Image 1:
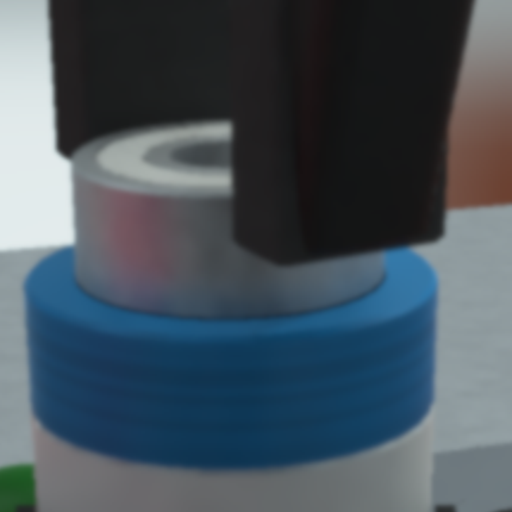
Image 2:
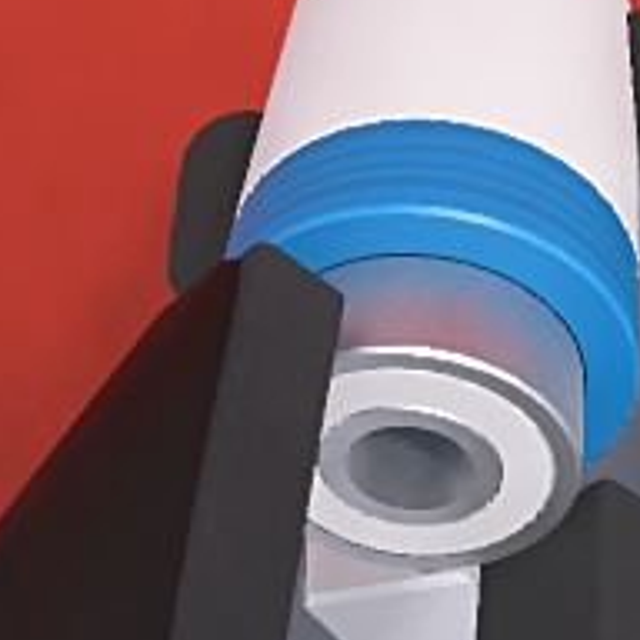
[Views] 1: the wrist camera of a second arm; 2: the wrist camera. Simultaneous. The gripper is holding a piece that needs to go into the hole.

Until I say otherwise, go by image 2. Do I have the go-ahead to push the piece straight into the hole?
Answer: Yes. It's lined up and straight, so guide it straight in.
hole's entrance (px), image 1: [230, 272]
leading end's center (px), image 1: [229, 270]
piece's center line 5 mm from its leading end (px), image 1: [229, 206]
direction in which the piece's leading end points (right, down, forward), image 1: [0.01, 0.89, 0.46]
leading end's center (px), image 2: [420, 376]
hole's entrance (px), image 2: [421, 374]
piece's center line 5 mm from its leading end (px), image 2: [414, 427]
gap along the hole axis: 0.2 mm
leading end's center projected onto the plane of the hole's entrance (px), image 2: [420, 375]
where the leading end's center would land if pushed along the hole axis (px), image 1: [229, 272]
